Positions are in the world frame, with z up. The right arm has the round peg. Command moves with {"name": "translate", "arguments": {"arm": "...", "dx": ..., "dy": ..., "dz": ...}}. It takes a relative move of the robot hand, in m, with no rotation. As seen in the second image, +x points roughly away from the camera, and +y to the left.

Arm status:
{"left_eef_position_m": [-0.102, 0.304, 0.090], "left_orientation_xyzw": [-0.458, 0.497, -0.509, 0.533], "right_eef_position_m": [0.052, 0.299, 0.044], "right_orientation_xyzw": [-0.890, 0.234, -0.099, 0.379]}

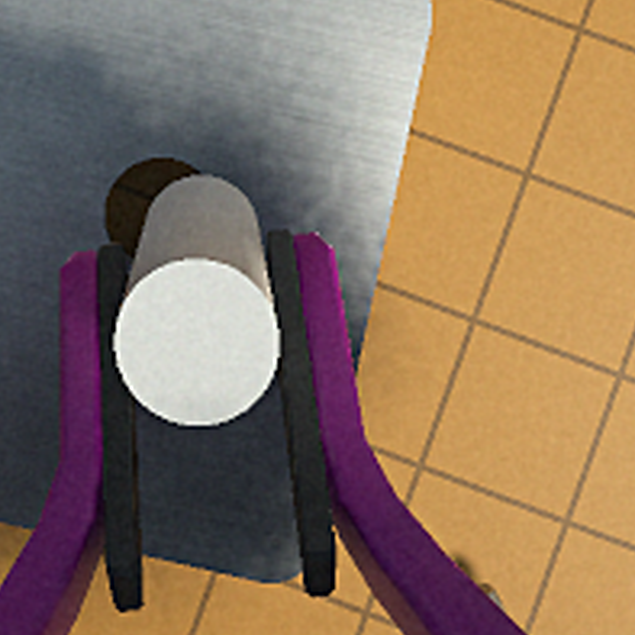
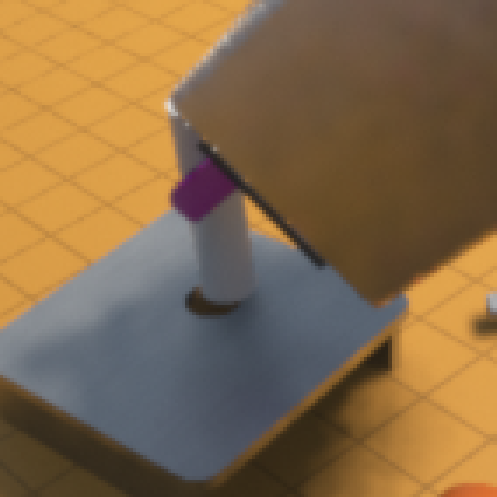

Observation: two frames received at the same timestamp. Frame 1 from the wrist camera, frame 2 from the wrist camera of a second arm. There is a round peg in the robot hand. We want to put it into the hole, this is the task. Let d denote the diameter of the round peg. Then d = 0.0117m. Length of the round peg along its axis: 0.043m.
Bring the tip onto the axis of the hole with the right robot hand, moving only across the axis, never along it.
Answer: {"name": "translate", "arguments": {"arm": "right", "dx": -0.003, "dy": 0.004, "dz": 0.000}}

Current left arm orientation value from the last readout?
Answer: [-0.458, 0.497, -0.509, 0.533]
